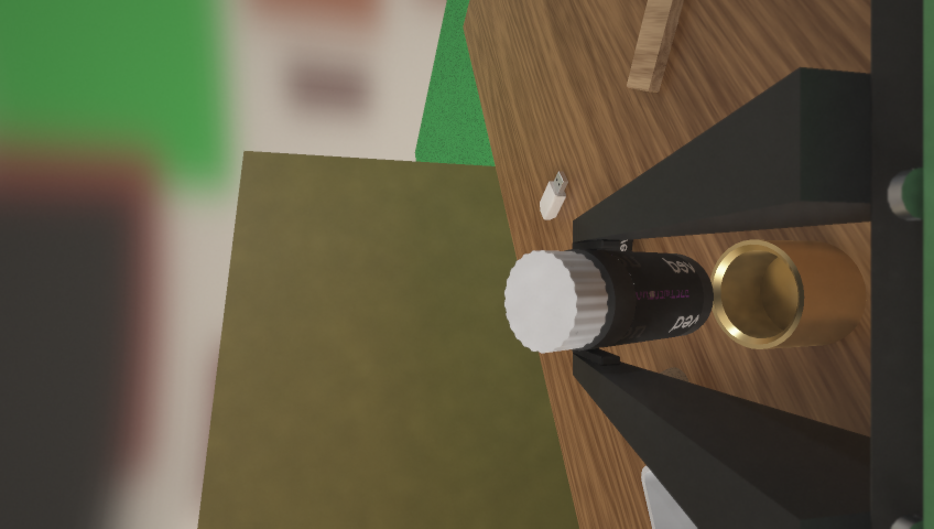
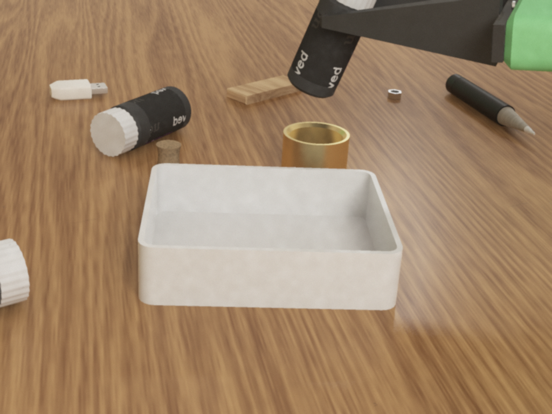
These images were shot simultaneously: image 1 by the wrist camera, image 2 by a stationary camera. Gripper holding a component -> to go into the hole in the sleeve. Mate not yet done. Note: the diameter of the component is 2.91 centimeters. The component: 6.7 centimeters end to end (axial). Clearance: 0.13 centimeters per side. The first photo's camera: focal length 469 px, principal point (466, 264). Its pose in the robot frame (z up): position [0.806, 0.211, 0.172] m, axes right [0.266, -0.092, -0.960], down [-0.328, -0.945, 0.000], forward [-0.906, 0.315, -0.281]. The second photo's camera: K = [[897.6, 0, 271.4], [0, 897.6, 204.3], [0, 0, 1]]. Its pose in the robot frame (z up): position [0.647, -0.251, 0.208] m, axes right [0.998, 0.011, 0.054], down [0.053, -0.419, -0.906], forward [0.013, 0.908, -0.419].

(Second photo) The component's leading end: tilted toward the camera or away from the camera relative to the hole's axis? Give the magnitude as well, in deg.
away, 5.0 deg

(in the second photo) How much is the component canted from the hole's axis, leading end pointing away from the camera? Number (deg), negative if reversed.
5.0

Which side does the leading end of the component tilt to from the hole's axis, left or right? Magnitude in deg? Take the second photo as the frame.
left, 18.9 deg

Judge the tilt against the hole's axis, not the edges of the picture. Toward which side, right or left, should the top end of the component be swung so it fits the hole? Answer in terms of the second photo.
left

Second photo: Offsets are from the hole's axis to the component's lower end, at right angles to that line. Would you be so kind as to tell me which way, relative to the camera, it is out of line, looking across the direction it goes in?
Away from the camera

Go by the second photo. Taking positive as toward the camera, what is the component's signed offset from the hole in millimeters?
-2 mm
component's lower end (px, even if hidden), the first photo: (675, 294)
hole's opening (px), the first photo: (751, 294)
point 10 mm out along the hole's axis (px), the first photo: (729, 294)
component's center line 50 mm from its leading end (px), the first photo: (580, 299)
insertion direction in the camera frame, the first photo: [0.96, 0.00, 0.28]
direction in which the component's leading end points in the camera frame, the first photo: [0.81, 0.01, 0.59]
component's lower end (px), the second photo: (309, 86)
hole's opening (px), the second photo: (316, 133)
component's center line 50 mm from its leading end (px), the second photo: (344, 8)
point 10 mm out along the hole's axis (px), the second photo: (317, 116)
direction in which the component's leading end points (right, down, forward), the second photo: [-0.37, 0.80, 0.48]
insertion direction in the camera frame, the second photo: [-0.05, 0.91, 0.42]
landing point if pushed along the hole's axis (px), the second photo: (306, 131)
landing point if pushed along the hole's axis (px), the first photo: (736, 293)
